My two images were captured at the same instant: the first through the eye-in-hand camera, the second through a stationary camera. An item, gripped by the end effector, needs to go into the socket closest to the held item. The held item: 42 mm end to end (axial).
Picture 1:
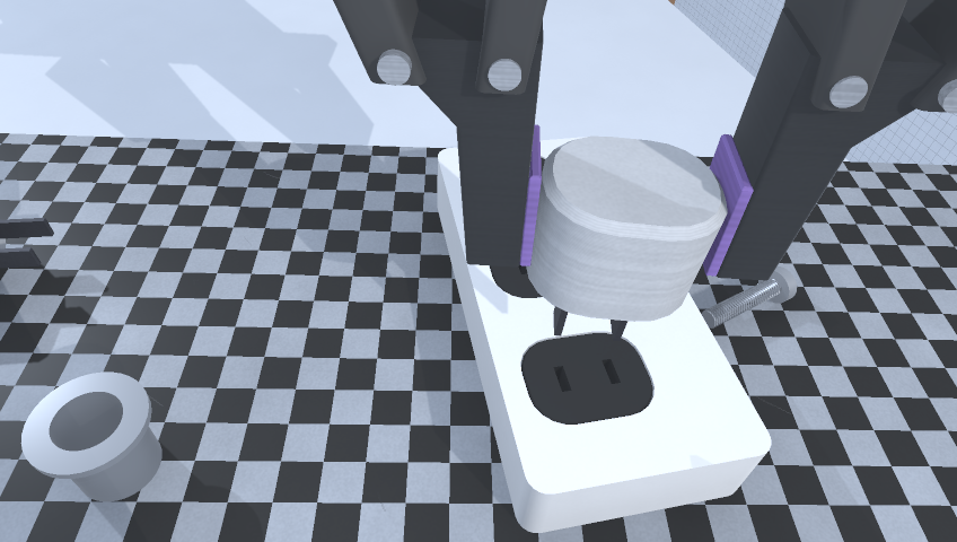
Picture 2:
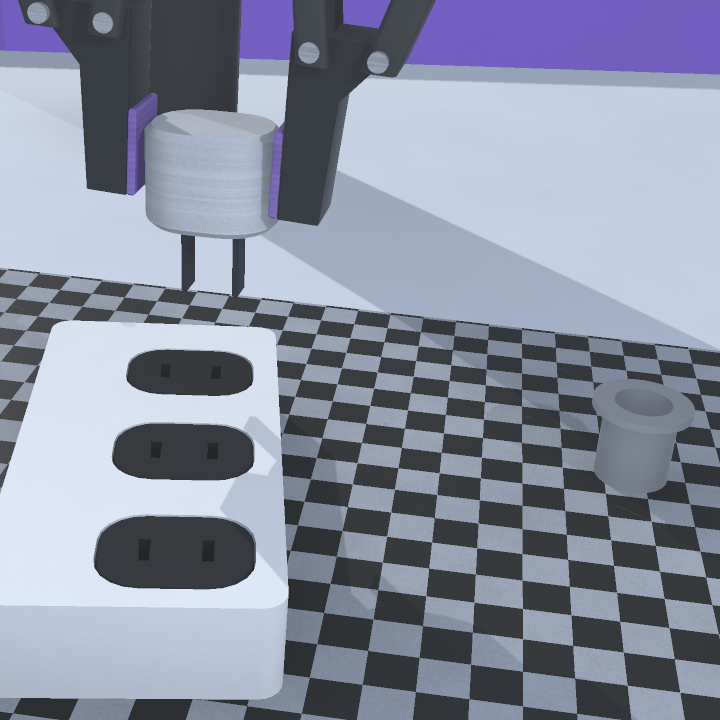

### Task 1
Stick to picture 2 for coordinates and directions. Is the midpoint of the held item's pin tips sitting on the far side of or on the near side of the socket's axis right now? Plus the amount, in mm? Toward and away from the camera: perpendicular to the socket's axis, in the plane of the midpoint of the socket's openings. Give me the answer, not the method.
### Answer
far side, 2 mm
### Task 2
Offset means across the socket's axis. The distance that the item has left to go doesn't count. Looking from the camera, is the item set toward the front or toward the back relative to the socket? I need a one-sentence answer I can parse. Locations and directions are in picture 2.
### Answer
It is set toward the back.
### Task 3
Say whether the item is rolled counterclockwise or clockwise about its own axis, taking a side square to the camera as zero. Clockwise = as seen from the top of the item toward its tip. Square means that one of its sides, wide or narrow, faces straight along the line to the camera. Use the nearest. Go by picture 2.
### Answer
clockwise
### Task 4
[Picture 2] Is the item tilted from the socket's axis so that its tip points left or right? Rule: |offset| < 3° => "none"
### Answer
none
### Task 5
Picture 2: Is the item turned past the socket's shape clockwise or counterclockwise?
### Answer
clockwise
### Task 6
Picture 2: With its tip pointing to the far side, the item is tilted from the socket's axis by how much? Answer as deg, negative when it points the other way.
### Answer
-1
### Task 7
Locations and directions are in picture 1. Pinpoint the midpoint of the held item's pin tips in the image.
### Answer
[585, 327]
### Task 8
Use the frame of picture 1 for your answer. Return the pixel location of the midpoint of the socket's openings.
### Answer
[587, 374]
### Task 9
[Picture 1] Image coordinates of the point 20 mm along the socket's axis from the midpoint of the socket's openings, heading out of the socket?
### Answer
[603, 324]
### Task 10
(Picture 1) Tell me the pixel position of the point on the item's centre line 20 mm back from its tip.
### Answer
[606, 265]
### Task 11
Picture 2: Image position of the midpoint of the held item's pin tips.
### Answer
[213, 289]
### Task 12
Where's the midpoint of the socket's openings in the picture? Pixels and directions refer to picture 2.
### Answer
[190, 371]
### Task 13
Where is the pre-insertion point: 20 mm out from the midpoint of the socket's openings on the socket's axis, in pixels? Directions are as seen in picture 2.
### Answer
[192, 298]
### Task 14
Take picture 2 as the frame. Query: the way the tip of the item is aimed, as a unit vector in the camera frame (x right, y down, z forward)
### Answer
[-0.05, 0.91, 0.42]
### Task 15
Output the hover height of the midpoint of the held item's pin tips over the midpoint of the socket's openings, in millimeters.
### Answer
22 mm
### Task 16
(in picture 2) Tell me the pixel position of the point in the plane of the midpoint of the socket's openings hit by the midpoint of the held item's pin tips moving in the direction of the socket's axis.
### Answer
[210, 369]
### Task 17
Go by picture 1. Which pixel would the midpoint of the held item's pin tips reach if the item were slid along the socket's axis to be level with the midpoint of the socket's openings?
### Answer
[569, 383]
